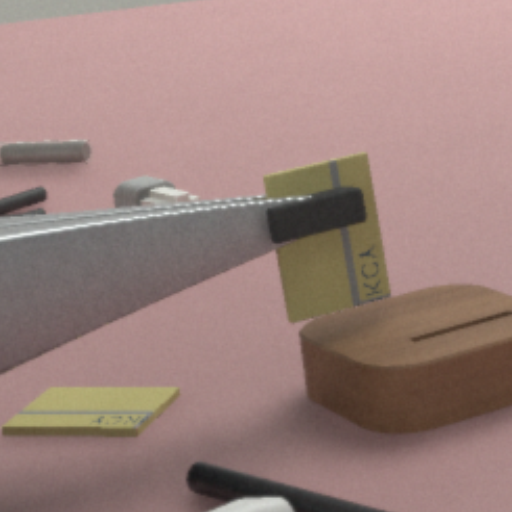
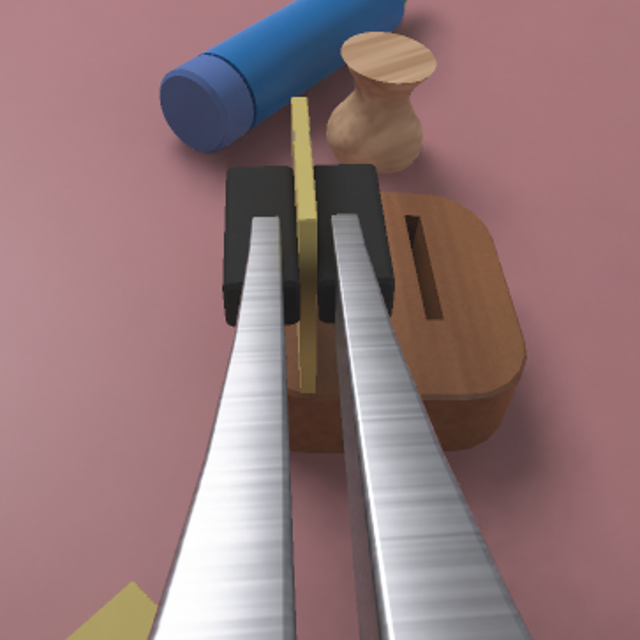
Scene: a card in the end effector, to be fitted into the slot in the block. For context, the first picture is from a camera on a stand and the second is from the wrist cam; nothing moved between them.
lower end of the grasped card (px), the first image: (340, 309)
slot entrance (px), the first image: (462, 326)
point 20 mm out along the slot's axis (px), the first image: (452, 233)
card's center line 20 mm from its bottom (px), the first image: (324, 218)
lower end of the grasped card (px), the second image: (304, 327)
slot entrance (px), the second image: (422, 264)
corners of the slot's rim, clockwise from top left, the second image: (404, 215), (419, 215), (444, 320), (426, 319)
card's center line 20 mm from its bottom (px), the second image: (303, 226)
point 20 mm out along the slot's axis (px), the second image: (447, 170)
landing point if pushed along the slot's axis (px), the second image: (302, 341)
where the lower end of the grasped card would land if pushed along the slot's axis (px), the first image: (342, 323)

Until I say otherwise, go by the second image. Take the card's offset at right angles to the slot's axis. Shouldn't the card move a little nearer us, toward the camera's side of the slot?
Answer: No

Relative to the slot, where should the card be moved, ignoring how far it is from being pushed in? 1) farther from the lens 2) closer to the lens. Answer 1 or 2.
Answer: 1

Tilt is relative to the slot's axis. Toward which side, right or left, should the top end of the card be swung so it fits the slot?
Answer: right

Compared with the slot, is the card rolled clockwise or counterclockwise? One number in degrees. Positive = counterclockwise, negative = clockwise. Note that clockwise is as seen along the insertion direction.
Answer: -1

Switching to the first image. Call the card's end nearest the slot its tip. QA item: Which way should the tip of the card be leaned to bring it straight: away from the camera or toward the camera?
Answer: The tip should be leaned 5° away from the camera.

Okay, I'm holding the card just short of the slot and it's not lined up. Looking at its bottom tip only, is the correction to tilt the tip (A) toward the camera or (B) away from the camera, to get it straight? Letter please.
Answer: B
